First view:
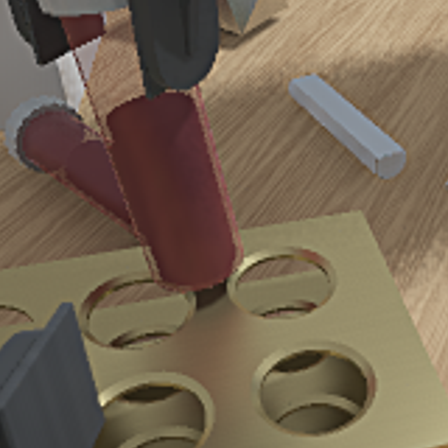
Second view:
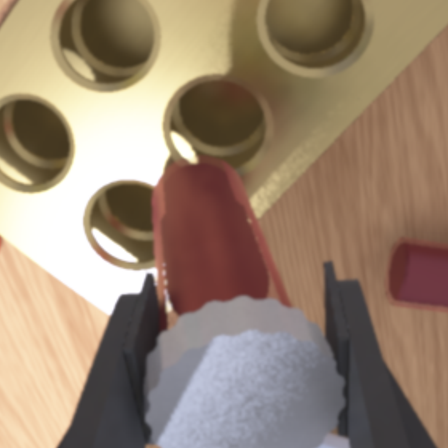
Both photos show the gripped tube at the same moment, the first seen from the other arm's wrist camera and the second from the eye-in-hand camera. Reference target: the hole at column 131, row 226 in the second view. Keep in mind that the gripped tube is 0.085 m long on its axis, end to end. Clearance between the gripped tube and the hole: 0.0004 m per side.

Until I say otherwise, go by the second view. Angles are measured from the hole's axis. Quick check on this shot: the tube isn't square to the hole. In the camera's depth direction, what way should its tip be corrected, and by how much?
Toward the camera, 3.4°

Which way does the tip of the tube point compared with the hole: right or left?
Left

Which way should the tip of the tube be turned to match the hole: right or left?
Right

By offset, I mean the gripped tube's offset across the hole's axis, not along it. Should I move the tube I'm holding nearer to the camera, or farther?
I should move it farther.

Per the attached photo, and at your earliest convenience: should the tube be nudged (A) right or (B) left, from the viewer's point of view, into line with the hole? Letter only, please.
B

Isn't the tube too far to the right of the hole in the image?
Yes
